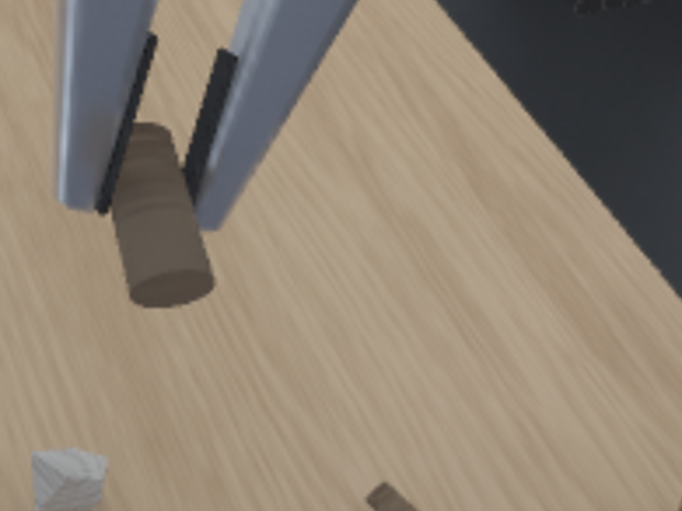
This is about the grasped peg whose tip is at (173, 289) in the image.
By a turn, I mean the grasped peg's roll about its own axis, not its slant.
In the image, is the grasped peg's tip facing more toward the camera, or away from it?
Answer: Toward
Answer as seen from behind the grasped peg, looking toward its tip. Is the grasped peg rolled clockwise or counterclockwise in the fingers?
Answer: Clockwise
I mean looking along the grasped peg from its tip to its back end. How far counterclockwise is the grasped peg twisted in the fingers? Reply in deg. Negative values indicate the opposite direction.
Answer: +23
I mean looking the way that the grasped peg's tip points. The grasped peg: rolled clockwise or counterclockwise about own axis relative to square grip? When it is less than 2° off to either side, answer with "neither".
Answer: Clockwise
